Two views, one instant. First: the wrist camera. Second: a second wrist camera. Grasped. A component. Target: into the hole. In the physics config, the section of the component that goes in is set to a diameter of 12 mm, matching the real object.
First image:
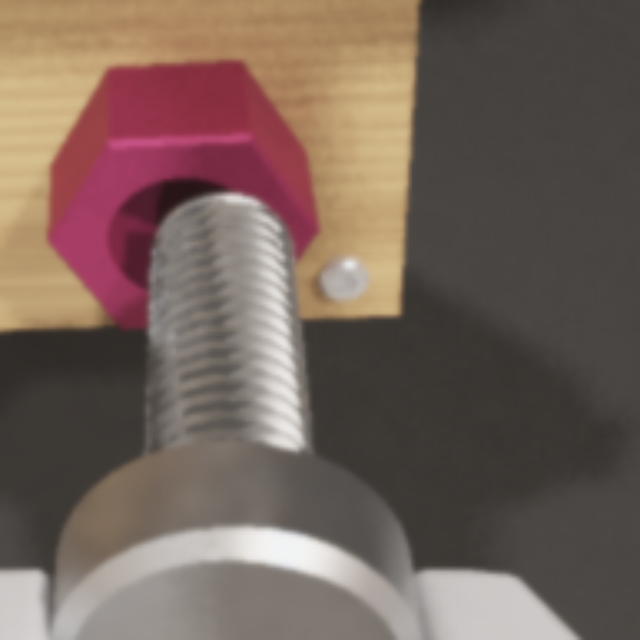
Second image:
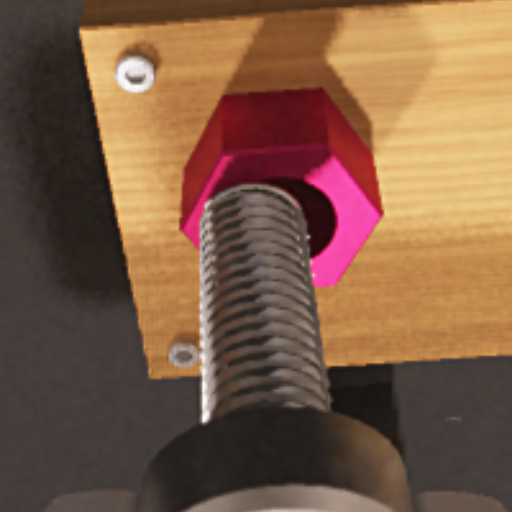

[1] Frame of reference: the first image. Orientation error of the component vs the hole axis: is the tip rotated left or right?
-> Right
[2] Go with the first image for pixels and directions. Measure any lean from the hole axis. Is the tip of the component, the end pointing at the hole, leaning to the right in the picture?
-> Yes
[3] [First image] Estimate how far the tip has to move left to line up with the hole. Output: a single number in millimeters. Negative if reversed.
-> 3.2
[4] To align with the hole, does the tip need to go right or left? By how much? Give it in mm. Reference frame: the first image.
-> Left, 3.2 mm
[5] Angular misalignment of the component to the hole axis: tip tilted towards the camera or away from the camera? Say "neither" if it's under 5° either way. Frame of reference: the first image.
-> neither
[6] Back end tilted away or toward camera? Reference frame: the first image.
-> toward
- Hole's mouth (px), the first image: [183, 239]
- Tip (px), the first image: [222, 249]
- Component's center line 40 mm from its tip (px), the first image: [233, 612]
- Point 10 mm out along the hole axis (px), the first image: [187, 315]
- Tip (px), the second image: [251, 222]
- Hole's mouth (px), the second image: [281, 223]
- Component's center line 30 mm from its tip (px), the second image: [268, 434]
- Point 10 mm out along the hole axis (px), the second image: [284, 281]
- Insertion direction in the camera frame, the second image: [-0.03, -0.63, 0.78]
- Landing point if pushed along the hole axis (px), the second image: [251, 219]
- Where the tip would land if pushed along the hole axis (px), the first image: [221, 245]
